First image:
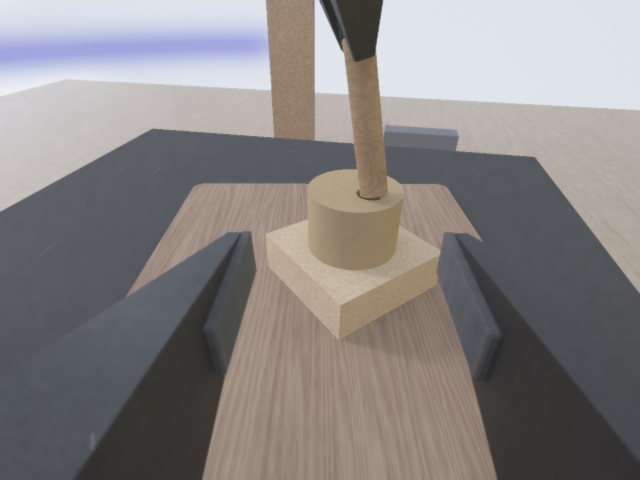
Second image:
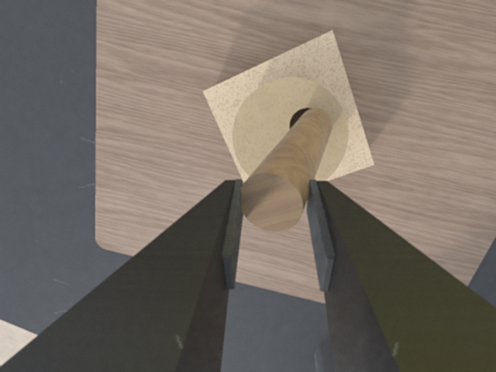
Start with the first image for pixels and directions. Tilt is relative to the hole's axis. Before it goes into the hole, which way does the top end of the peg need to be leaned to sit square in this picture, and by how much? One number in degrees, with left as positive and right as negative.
-11°
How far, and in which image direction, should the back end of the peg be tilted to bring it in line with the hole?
11° to the right
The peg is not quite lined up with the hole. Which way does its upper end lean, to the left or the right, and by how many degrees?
To the left, 11°
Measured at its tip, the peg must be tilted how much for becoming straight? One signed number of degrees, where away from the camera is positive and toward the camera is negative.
+9°
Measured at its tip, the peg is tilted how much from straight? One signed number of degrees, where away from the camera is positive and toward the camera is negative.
-9°
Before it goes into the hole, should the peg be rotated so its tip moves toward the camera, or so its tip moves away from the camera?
It should be rotated so its tip moves away from the camera.
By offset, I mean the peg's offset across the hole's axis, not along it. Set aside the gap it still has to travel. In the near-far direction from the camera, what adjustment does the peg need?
Move it farther from the camera.
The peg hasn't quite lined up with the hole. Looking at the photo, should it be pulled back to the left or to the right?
It should be pulled back to the left.
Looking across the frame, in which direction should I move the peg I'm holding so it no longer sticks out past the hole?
To the left.
